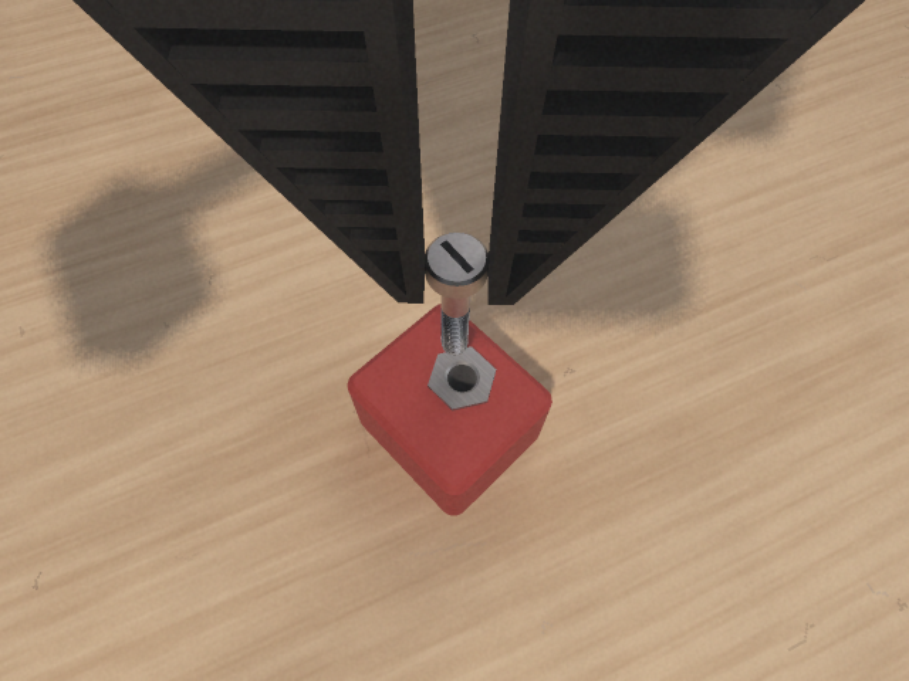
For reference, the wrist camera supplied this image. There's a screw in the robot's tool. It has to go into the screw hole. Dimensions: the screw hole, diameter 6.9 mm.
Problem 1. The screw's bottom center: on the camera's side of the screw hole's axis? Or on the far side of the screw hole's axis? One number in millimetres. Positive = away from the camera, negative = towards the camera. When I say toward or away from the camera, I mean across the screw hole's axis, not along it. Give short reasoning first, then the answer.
Bottom at (454, 343), screw hole at (462, 377)
Gap along the axis ≈ 6.6 mm
Pushed straight in, it lands at (454, 356)
Its miss has a component of 20.6 px away from the camera
Scale that way ≈ 3.96 px/mm
Offset = 20.6 / 3.96 = 5.2 mm
Answer: +5.2
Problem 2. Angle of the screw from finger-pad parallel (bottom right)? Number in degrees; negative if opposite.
0
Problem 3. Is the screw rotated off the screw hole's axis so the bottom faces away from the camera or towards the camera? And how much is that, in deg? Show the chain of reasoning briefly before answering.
Bottom at (454, 343)
30 mm back along its center line: (456, 269)
If it were straight, that would be at (455, 270)
The difference has a component of 0.7 px away from the camera
At about 4.68 px/mm, that's 0.7 / 4.68 = 0.1 mm
Its upper end leans asin(0.1 / 30) = 0° that way
Answer: 0°
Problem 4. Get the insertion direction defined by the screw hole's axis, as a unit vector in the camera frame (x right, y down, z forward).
[-0.01, 0.45, 0.90]
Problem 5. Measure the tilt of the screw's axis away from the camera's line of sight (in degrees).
26°
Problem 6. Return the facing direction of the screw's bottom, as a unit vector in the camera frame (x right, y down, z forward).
[-0.01, 0.45, 0.89]
